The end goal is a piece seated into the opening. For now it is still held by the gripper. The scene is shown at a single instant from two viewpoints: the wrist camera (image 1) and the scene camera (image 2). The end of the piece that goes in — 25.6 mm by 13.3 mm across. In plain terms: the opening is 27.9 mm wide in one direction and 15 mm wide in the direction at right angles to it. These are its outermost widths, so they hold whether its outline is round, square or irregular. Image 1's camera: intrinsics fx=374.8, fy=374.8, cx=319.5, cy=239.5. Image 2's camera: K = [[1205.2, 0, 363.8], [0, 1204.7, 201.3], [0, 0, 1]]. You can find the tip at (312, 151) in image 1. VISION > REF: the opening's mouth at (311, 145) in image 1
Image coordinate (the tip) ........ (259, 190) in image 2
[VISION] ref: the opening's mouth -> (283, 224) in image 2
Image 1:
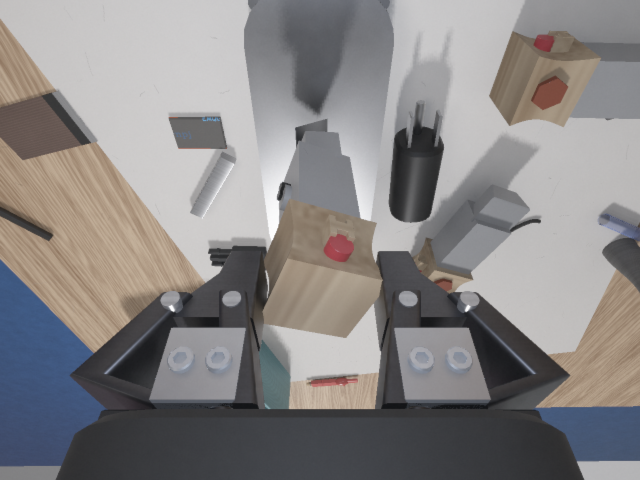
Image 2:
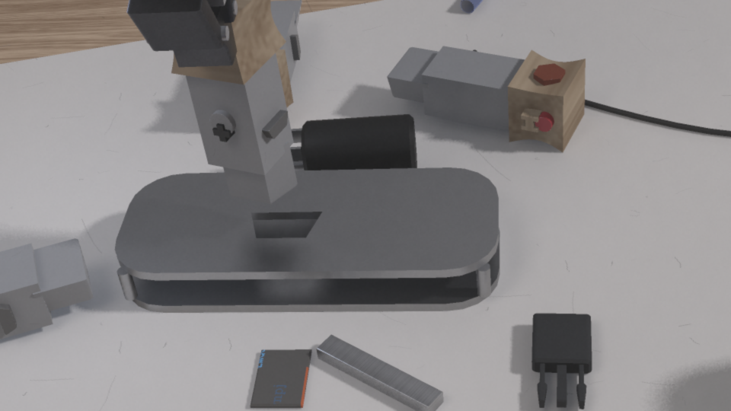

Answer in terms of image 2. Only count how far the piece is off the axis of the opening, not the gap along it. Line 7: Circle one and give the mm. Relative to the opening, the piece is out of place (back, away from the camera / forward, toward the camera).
Back, away from the camera, 2.8 mm

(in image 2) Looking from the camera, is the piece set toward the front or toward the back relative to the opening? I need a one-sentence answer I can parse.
It is set toward the back.

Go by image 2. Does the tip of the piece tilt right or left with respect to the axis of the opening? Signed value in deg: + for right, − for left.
+1

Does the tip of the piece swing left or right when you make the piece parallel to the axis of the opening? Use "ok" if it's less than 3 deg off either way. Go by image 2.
ok

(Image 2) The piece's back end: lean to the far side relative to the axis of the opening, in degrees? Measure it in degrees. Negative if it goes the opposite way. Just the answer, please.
+3

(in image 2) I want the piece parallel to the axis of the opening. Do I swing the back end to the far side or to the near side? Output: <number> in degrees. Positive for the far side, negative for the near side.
-3

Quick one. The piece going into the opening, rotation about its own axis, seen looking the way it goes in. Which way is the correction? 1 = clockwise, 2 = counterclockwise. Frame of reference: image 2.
2

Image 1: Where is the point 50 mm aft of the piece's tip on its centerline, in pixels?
(316, 228)

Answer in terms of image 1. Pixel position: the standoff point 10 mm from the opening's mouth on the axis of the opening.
(311, 157)

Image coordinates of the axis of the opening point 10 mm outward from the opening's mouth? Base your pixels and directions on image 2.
(280, 204)

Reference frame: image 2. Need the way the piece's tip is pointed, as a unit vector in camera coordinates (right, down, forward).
[0.13, 0.79, 0.59]

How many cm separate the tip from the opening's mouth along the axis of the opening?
1.63 cm

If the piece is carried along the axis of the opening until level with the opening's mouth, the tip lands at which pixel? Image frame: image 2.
(266, 223)

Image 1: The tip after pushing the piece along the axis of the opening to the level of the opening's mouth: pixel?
(313, 132)

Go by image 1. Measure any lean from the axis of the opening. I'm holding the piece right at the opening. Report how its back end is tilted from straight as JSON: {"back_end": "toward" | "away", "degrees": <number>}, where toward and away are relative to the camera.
{"back_end": "toward", "degrees": 2}

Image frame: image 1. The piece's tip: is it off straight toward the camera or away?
Away, by 2°.
